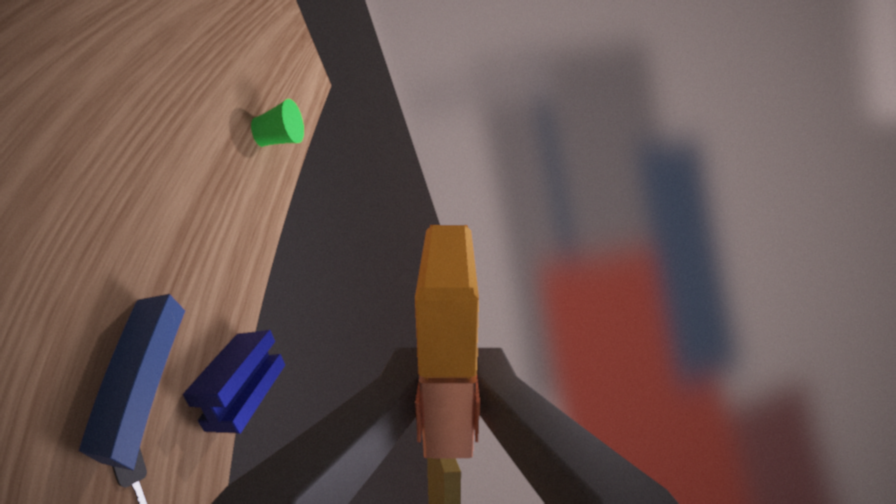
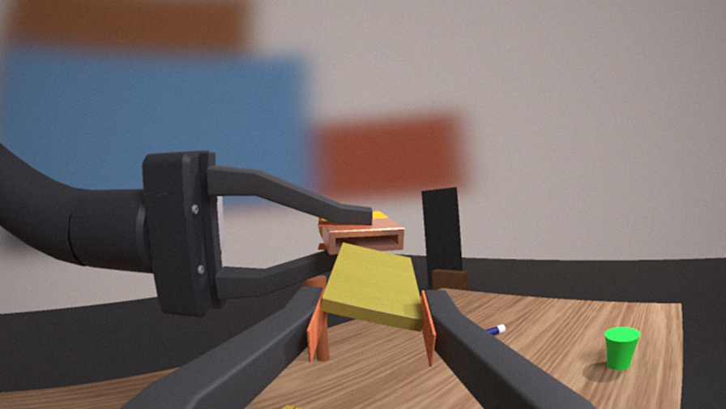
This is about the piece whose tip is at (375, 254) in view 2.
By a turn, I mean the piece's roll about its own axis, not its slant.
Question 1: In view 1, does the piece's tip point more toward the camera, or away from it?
Toward
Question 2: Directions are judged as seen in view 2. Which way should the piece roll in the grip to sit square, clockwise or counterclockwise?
Counterclockwise
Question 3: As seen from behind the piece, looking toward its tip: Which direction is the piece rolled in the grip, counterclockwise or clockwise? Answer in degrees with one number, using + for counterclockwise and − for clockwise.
-11.8
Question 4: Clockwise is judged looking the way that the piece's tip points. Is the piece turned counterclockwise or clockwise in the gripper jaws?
Clockwise
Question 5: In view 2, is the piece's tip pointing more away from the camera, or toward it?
Away
